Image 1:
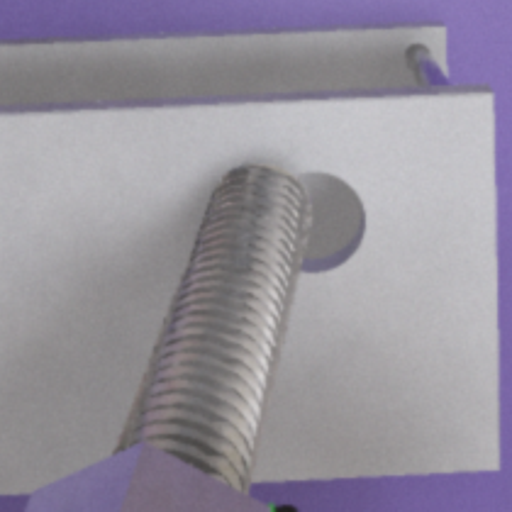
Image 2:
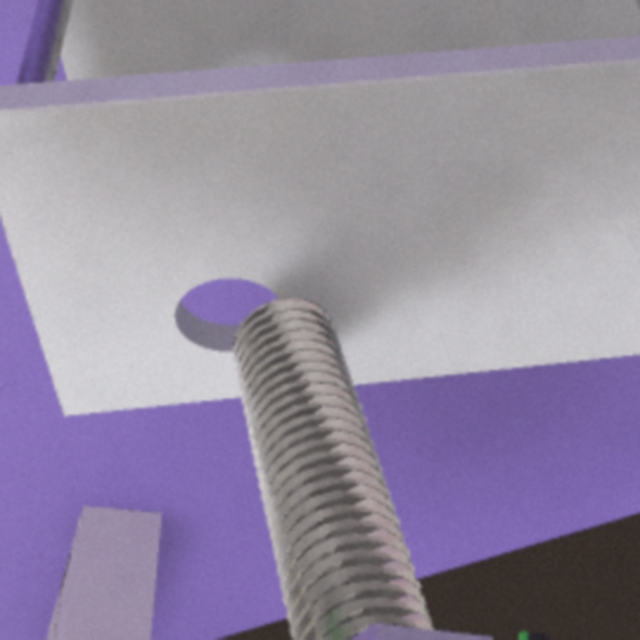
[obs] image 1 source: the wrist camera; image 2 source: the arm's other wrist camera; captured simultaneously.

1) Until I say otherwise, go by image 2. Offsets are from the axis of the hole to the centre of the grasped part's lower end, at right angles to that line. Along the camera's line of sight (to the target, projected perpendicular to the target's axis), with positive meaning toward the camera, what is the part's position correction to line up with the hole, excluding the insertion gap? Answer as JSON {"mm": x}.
{"mm": 2.8}
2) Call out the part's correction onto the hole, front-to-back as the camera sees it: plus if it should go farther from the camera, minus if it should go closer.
-2.8 mm
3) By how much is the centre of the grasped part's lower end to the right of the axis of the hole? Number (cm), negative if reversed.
0.81
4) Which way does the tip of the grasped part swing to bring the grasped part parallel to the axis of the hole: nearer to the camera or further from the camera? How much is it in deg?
13° nearer
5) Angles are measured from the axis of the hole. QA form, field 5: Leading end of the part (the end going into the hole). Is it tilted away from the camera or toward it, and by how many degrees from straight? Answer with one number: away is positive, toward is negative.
13°
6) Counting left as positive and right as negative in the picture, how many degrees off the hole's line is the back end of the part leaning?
-9°
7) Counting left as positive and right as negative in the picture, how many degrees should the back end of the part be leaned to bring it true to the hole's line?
9°
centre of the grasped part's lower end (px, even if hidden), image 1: (262, 204)
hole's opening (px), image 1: (313, 222)
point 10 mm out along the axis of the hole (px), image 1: (317, 246)
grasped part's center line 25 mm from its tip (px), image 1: (233, 300)
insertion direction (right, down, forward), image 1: [-0.03, -0.13, 0.99]
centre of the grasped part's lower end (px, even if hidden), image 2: (283, 338)
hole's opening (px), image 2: (229, 315)
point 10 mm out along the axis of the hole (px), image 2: (227, 366)
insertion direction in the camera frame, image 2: [-0.14, -0.60, 0.79]
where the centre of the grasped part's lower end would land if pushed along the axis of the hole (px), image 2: (283, 328)
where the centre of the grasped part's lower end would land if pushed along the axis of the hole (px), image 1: (262, 200)
